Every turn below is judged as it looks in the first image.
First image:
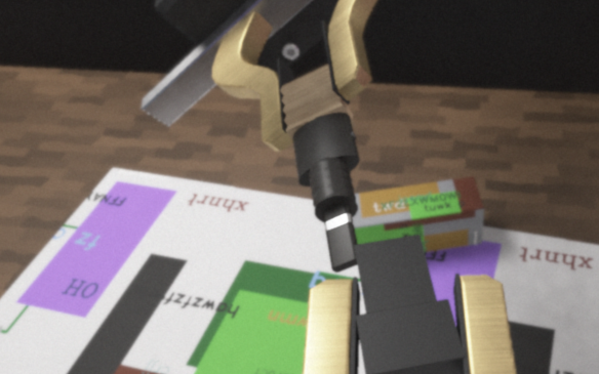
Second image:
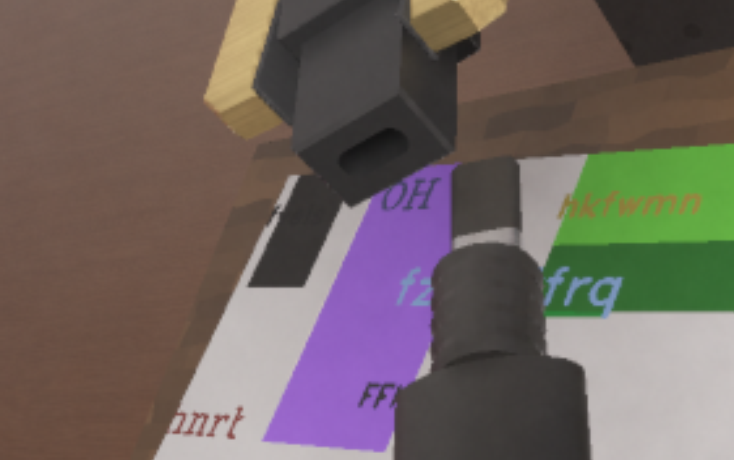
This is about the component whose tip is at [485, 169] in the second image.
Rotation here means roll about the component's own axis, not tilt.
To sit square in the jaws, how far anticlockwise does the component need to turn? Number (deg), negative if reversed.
14
